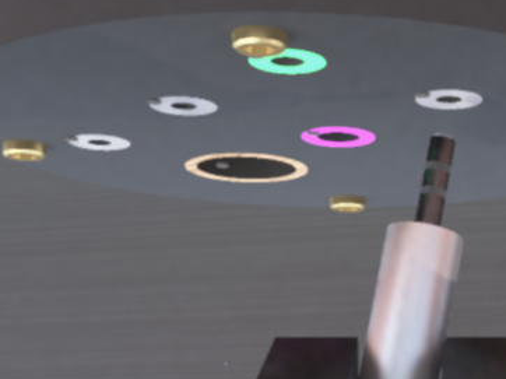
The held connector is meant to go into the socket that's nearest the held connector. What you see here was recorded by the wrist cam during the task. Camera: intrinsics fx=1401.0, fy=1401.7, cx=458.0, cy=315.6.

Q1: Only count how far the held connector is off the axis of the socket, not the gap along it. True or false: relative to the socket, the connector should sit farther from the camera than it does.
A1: True
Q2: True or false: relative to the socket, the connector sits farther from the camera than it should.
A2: False
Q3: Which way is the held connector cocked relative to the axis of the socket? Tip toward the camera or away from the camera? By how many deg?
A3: away, 6°
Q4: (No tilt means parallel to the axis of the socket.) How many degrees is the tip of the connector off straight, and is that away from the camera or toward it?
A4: 6°, away from the camera
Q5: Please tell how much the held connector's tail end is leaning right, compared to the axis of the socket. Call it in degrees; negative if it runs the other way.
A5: -10
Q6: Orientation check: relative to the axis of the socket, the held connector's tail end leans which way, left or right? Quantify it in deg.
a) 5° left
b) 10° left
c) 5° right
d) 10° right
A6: b
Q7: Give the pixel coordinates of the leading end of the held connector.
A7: (443, 136)
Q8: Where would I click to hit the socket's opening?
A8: (448, 99)
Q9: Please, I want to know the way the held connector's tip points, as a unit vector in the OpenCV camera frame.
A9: [0.17, -0.96, 0.22]
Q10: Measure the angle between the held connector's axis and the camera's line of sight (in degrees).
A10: 70°
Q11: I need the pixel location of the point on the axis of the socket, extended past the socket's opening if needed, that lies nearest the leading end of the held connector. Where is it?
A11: (448, 144)
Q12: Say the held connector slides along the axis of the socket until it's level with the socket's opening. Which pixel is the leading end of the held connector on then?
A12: (443, 90)
